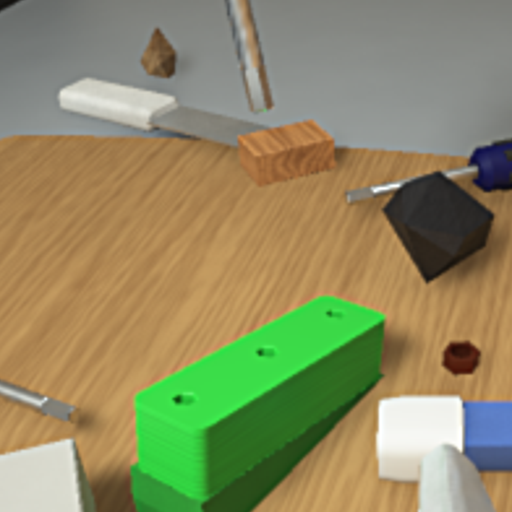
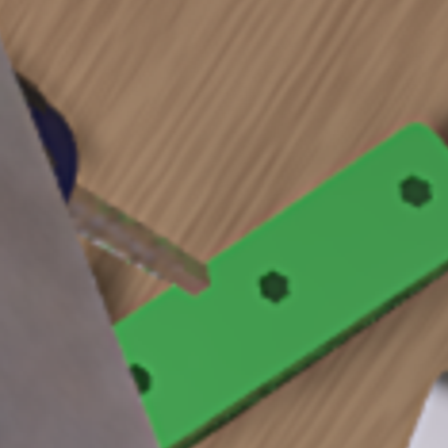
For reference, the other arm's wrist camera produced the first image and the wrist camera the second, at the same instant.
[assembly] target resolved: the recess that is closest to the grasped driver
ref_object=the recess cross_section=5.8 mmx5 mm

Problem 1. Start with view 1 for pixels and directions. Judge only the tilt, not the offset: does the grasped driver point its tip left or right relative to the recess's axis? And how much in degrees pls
Right, 15°
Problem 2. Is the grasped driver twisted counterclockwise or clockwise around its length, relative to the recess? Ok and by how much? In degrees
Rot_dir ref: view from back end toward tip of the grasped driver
Hard to tell from this view: probably between 6° clockwise and 24° counterclockwise. I'd look again from closer, or from another side.
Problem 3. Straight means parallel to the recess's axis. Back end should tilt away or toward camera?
toward
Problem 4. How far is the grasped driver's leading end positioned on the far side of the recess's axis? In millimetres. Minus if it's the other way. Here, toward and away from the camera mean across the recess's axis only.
-4.3
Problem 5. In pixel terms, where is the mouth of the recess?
[267, 351]
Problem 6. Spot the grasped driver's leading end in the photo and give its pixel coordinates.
[262, 110]
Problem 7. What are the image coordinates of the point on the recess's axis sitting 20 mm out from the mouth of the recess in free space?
[270, 279]
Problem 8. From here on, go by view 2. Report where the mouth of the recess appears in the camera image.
[274, 286]
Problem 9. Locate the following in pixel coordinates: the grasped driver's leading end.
[195, 278]
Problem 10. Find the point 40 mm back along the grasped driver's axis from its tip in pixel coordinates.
[71, 204]
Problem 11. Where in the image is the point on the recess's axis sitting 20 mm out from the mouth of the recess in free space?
[262, 278]
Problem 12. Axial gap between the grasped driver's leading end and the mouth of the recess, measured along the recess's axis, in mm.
63.2 mm
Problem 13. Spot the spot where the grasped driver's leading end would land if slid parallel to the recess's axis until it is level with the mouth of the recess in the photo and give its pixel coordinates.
[248, 302]
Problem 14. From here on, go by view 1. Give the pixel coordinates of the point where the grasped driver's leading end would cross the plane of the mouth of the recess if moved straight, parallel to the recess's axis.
[252, 359]
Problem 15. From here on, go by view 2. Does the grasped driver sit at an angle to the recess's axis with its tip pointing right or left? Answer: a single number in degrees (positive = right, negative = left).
13
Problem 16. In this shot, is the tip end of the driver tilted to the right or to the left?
It's tilted to the right.
